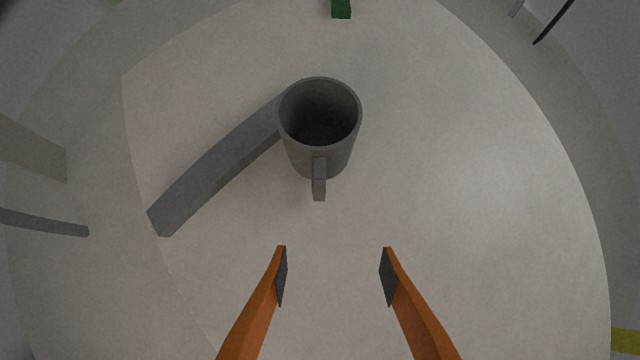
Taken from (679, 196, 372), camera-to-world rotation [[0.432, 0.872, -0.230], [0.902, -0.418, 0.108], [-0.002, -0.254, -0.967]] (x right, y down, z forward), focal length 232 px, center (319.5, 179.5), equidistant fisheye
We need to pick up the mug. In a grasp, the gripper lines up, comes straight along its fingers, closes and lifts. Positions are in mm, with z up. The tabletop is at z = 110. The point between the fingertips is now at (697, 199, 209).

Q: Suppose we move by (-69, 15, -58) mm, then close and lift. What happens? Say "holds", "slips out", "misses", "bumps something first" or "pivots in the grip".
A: holds

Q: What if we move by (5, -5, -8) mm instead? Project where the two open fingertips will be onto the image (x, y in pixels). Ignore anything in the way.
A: (284, 266) and (374, 267)

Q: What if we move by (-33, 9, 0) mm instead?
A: (280, 211) and (372, 213)
